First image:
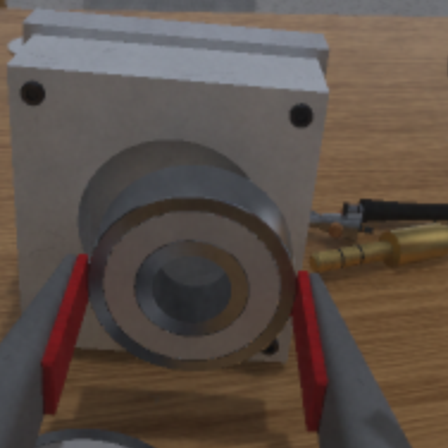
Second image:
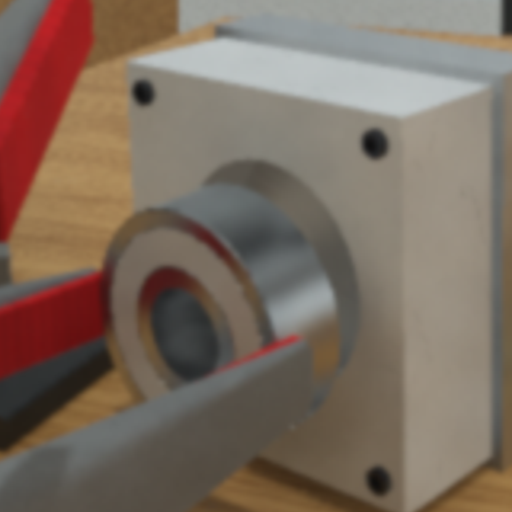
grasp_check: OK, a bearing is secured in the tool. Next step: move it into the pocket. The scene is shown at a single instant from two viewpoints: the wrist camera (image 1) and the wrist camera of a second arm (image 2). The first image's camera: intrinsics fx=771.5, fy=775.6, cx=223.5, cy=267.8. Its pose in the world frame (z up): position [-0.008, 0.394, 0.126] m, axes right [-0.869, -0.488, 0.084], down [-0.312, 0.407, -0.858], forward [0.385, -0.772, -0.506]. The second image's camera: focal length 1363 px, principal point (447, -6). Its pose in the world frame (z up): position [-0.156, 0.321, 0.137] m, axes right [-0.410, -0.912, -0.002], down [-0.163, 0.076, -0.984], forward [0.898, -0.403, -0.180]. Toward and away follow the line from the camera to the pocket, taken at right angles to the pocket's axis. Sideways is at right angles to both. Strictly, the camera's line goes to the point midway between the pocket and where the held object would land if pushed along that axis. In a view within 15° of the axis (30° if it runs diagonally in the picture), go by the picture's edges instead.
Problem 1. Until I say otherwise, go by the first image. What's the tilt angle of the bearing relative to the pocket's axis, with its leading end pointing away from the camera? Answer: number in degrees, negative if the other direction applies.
-1
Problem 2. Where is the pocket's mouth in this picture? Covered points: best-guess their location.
(172, 229)
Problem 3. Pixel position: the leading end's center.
(194, 254)
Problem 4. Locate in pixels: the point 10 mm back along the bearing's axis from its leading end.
(192, 278)
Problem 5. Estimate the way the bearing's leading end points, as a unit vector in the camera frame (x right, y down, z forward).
[0.01, -0.53, 0.85]
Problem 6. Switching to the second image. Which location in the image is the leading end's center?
(245, 305)
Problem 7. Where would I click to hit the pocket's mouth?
(267, 277)
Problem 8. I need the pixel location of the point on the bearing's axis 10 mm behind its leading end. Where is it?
(203, 325)
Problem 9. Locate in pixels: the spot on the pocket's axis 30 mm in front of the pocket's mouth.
(142, 332)
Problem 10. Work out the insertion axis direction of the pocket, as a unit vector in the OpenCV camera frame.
[0.60, -0.15, 0.79]
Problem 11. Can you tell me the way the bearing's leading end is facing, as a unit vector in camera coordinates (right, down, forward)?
[0.60, -0.17, 0.78]
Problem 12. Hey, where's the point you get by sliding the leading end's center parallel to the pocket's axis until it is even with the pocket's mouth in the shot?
(290, 285)
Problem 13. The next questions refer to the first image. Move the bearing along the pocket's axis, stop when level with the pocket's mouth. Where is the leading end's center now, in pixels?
(196, 231)
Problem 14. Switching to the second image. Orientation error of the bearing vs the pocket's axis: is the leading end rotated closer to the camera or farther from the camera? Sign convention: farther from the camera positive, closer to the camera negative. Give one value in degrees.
-1
